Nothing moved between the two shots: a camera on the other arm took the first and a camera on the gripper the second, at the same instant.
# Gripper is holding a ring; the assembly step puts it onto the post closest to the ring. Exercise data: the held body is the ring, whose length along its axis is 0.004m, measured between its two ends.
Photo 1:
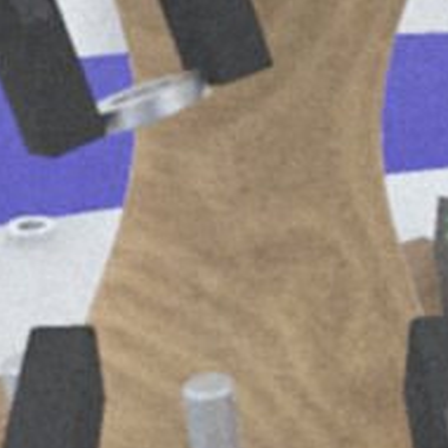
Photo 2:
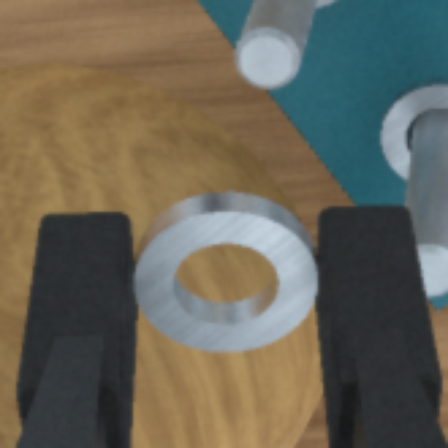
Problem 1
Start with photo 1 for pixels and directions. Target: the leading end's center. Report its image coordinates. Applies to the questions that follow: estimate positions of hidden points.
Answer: (151, 113)
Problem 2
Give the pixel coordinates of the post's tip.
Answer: (207, 382)
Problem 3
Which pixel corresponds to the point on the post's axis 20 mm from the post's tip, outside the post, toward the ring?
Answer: (193, 284)
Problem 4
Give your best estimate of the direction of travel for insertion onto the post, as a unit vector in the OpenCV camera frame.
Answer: [0.12, 0.88, 0.46]
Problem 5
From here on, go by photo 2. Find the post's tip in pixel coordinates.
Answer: (266, 61)
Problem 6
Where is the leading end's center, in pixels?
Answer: (225, 263)
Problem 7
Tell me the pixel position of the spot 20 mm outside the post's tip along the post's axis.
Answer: (246, 120)
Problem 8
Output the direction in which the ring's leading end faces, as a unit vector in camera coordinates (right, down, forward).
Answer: [0.01, -0.66, 0.75]
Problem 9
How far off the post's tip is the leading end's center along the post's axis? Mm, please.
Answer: 51.8 mm
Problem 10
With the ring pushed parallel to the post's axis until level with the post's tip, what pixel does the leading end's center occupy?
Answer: (280, 82)
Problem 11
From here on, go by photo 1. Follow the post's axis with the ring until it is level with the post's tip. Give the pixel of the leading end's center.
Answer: (189, 379)
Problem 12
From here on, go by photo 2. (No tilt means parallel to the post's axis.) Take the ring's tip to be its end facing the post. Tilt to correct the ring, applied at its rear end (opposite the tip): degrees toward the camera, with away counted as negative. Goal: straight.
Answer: 4°
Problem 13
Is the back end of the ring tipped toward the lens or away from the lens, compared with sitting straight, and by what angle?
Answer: Away from the lens, 4°
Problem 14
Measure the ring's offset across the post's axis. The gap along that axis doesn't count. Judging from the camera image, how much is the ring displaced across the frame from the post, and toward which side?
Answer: 3.0 mm toward the right
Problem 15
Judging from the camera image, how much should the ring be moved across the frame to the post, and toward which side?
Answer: 3.0 mm toward the left
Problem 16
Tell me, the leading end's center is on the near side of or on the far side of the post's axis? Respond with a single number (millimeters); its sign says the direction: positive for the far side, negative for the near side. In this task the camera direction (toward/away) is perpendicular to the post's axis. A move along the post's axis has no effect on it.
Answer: 2.5
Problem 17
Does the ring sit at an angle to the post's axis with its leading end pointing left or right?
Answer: left
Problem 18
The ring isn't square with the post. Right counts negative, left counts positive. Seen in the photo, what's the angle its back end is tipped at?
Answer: -12°
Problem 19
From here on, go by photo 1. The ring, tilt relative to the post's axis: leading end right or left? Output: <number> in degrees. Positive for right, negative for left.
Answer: 12
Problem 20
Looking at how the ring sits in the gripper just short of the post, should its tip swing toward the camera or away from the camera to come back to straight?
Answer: Its tip should swing 3° away from the camera.
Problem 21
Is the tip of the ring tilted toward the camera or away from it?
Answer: toward
